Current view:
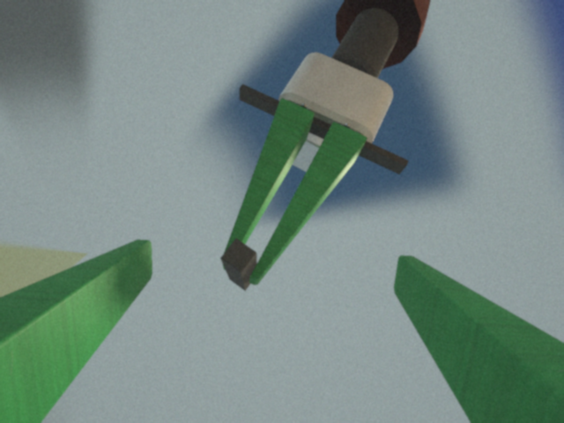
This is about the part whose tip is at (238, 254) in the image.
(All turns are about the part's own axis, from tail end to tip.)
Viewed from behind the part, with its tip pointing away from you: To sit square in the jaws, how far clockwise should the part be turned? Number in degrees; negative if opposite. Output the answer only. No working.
8
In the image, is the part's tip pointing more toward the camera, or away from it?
toward
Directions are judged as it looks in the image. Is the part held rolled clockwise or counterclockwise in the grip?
clockwise
